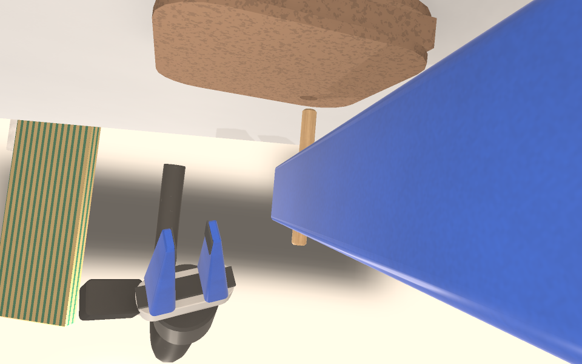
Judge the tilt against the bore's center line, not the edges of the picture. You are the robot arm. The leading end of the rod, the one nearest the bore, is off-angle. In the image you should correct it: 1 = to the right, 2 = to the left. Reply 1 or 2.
1
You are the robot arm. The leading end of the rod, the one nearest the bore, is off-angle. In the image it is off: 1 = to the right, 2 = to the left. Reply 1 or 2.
2
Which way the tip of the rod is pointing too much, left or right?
It points too much to the left.
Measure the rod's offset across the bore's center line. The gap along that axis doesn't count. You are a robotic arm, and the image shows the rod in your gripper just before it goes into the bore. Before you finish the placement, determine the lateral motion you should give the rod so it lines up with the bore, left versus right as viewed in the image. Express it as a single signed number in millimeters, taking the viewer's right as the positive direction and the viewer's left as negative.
-0.8 mm
